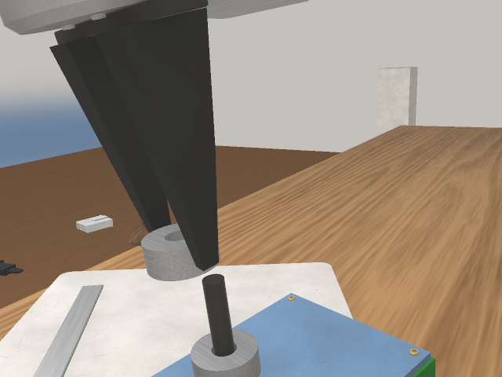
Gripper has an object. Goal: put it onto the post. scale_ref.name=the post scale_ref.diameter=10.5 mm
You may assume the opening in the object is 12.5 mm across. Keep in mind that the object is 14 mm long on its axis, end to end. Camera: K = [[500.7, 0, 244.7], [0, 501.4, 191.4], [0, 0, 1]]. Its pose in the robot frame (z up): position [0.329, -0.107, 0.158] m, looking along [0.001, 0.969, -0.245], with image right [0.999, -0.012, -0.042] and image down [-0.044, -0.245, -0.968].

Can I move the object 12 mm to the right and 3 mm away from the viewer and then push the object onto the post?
Yes. It's already straight, so go ahead.
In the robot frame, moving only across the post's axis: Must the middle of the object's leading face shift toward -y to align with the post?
No
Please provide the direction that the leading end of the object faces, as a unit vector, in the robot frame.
[0.10, 0.04, -0.99]
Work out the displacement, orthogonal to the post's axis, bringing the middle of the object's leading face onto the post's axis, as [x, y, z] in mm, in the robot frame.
[11.3, 4.6, 1.2]
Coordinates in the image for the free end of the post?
x=213, y=279
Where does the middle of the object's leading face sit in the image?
x=184, y=264
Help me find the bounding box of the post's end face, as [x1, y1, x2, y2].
[201, 273, 224, 284]
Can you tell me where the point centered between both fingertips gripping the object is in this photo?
x=185, y=255
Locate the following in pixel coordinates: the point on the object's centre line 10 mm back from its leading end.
x=180, y=243
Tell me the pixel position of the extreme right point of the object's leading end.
x=220, y=256
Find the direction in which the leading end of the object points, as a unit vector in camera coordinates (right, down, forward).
[0.14, 0.95, 0.29]
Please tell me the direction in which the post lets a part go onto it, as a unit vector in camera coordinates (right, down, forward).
[0.12, 0.94, 0.31]
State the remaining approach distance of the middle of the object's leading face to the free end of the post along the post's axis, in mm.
12 mm
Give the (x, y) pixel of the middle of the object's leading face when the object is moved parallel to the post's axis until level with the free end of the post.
x=188, y=286
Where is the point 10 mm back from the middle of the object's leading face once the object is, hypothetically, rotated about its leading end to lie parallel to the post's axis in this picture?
x=180, y=243
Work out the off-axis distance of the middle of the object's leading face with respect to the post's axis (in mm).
12 mm
